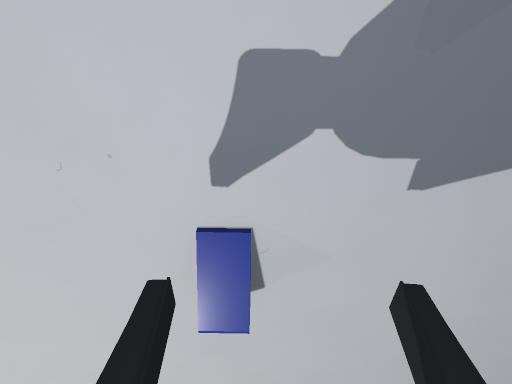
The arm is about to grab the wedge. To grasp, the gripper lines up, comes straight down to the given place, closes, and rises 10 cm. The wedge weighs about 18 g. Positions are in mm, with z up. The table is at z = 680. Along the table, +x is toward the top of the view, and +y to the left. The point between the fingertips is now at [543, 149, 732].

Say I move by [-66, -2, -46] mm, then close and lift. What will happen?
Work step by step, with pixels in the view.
Open fingertips: [210, 295] and [343, 298]
Their height above the table: 6 mm
Way in: a finger hits the wedge at [204, 330].
Answer: A finger hits the wedge on the way in.
